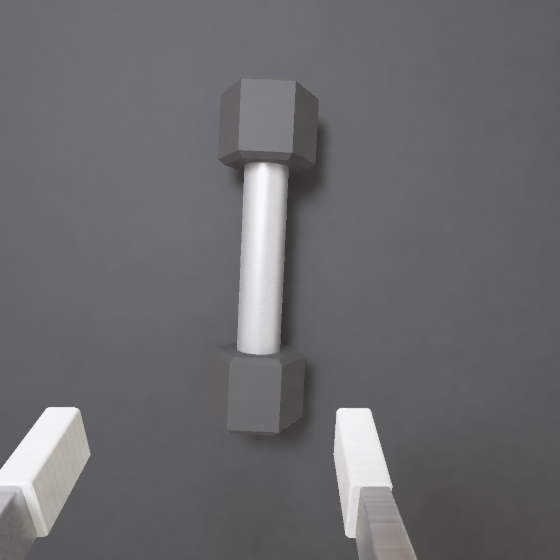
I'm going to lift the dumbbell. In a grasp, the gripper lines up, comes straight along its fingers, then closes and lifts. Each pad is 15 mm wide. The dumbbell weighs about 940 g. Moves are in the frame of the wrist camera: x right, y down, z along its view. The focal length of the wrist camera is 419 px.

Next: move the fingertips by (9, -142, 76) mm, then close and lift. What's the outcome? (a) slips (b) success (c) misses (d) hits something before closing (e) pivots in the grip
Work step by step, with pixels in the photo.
Open fingertips: (183, 62) and (333, 62)
Their height above the table: 56 mm
Way in: clear.
Between the pads: nothing. They close 8 mm short of it.
Answer: c

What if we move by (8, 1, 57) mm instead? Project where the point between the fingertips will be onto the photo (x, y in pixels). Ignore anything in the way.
(253, 384)

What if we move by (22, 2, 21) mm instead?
(289, 416)

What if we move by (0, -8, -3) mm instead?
(208, 407)

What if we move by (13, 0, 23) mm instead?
(261, 407)

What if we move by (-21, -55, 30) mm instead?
(164, 242)

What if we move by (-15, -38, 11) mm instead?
(168, 292)

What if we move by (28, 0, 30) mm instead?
(304, 401)

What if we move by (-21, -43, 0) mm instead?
(134, 276)
